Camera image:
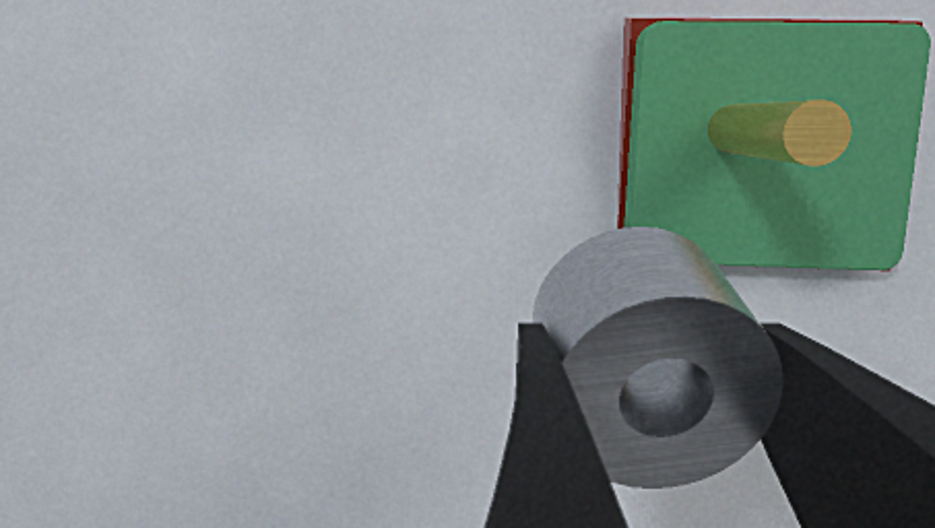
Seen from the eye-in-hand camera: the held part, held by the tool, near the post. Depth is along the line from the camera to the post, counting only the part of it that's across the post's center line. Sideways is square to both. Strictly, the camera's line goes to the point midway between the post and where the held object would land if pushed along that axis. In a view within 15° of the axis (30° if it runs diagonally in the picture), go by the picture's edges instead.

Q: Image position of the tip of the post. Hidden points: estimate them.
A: (817, 133)
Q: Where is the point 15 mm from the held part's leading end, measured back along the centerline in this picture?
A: (656, 376)
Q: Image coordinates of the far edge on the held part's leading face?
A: (712, 347)
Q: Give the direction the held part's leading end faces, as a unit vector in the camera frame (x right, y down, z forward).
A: [-0.01, -0.44, 0.90]
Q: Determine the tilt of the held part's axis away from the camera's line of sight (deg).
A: 32 degrees
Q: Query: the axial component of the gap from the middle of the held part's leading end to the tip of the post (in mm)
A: 21 mm
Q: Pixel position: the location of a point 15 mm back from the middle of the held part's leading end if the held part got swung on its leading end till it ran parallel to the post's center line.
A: (647, 346)
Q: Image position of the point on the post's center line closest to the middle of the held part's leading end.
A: (879, 136)
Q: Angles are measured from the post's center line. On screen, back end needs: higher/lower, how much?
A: Higher, 11°
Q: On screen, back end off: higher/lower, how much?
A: Lower, 11°
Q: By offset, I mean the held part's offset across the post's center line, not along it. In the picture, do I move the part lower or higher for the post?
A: Move it higher in the picture.
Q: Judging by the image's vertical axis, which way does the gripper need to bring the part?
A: Up
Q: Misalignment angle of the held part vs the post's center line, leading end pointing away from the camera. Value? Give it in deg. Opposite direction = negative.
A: -11
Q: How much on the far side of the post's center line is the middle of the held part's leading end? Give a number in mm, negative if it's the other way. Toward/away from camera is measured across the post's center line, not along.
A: -17
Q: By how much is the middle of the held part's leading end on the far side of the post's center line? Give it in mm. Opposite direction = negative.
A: -17
